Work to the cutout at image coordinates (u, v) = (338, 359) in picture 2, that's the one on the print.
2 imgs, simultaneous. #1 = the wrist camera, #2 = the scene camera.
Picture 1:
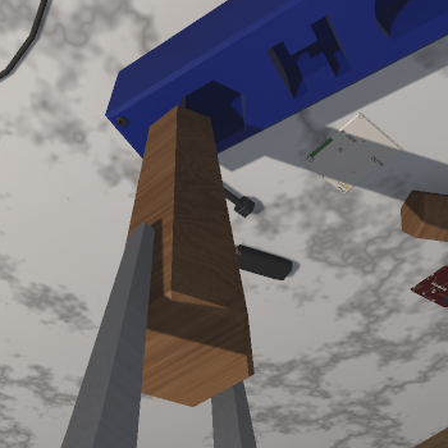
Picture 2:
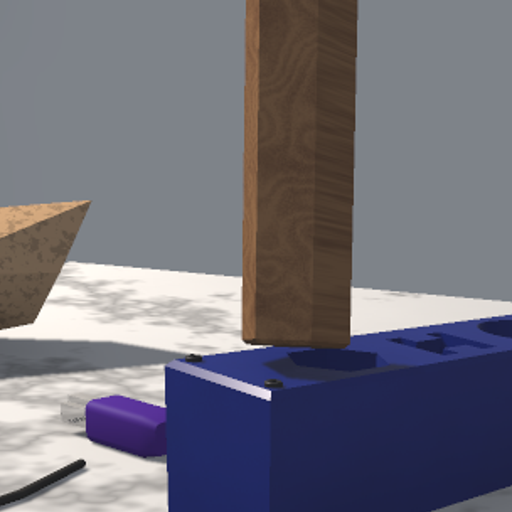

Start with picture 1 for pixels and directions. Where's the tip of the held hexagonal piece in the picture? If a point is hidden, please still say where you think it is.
[182, 138]
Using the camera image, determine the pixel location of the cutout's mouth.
[213, 113]
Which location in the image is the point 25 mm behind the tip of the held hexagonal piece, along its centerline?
[182, 159]
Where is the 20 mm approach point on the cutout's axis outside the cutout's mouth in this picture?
[214, 138]
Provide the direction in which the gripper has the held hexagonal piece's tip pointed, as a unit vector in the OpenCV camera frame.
[0.00, -0.45, 0.89]
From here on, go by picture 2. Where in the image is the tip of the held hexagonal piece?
[295, 346]
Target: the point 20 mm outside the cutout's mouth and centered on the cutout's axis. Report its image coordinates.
[340, 289]
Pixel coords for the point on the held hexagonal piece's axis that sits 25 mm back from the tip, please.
[297, 254]
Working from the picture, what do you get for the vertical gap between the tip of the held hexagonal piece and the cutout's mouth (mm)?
6
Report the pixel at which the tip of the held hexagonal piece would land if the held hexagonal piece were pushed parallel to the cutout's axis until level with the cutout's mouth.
[295, 366]
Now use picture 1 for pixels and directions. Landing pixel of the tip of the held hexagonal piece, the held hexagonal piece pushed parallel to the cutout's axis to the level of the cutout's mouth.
[182, 131]
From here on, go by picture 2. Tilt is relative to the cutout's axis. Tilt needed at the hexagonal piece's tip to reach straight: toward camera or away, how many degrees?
Away, 14°
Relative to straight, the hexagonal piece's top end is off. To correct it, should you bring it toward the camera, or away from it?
toward
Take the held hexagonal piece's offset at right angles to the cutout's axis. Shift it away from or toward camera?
Away
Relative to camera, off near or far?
Near
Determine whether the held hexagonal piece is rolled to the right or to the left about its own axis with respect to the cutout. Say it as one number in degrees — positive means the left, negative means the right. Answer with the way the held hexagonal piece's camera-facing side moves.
-5
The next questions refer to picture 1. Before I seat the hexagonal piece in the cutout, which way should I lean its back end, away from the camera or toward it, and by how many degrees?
Away from the camera, by 14 degrees.
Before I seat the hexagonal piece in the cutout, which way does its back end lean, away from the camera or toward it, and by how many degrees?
Toward the camera, by 14 degrees.
